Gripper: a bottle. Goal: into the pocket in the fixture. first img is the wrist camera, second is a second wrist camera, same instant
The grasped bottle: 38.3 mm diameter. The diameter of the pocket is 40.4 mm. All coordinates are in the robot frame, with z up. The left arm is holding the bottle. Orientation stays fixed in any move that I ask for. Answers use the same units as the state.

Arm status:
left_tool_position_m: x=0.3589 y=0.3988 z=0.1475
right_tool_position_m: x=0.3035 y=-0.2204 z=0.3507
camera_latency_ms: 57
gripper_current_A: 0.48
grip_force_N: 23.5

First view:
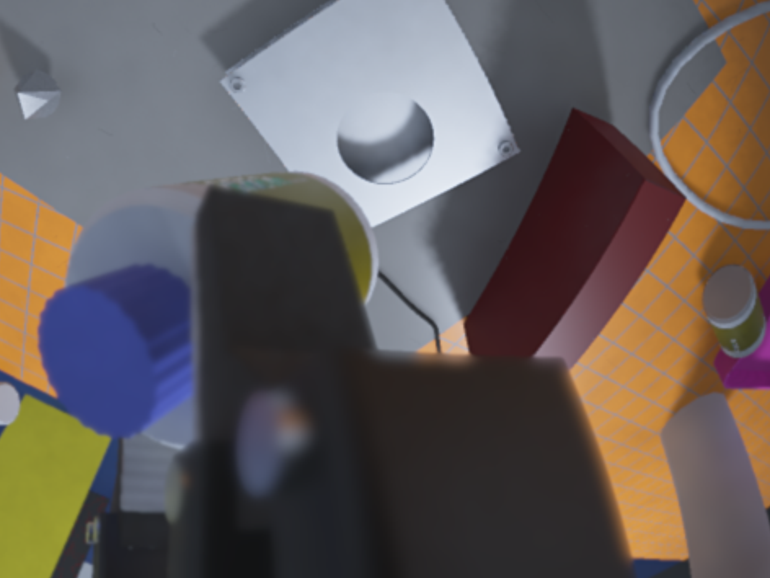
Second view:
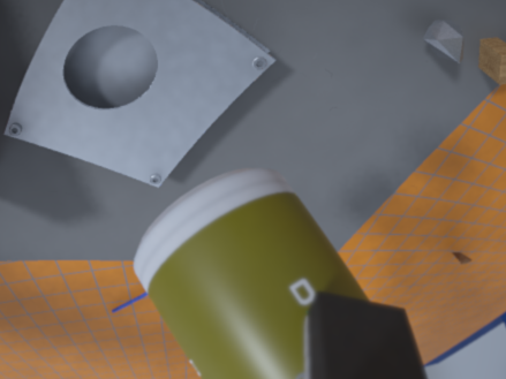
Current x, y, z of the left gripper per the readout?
x=0.3589 y=0.3988 z=0.1475
